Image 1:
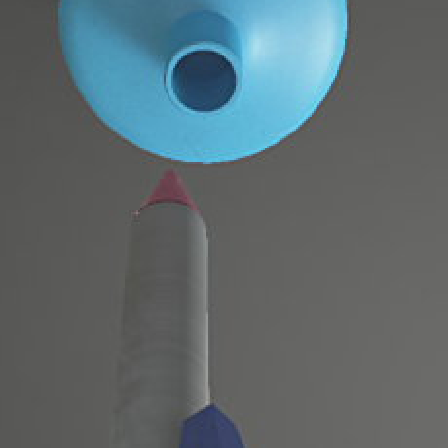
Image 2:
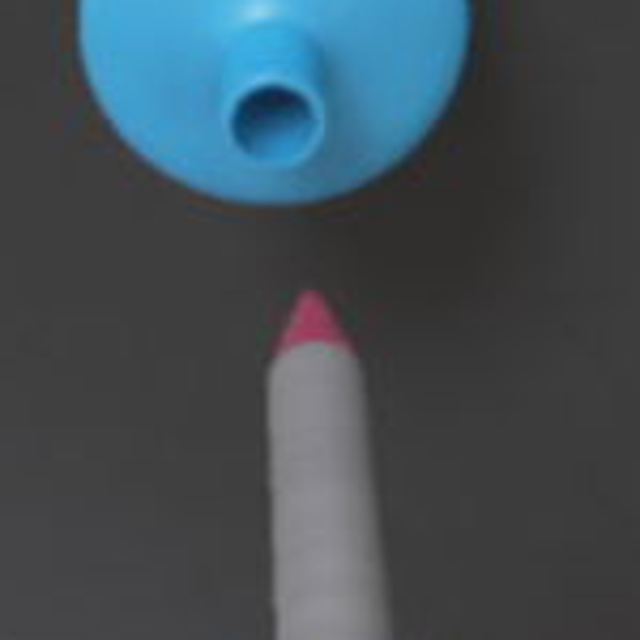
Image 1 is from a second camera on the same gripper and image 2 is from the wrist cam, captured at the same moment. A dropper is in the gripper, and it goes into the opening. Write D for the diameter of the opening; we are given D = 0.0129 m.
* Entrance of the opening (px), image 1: (203, 81)
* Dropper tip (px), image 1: (170, 176)
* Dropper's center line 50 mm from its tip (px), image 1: (162, 371)
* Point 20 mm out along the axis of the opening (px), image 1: (204, 125)
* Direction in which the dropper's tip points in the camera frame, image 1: [-0.03, -0.66, 0.75]
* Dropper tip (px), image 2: (309, 298)
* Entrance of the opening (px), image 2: (273, 124)
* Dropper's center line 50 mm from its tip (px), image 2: (328, 559)
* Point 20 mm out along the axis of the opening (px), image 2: (274, 198)
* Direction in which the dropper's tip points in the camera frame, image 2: [-0.02, -0.69, 0.72]
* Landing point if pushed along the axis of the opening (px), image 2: (304, 144)
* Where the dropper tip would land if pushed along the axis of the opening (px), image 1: (174, 82)

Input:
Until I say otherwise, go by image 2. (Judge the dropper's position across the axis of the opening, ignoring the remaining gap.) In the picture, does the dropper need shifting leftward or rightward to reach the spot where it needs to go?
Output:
It needs shifting leftward.

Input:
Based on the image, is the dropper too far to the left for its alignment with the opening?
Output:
No

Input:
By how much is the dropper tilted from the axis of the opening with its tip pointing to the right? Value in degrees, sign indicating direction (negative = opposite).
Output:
-1

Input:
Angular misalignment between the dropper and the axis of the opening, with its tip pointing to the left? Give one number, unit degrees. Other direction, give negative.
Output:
1

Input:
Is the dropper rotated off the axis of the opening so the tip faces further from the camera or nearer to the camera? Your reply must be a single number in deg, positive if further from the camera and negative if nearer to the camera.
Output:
2

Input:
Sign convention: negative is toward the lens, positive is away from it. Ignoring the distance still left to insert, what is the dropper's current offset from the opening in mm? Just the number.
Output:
3.4

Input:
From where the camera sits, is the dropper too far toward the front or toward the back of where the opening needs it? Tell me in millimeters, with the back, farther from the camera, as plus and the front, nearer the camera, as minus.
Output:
+3.4 mm
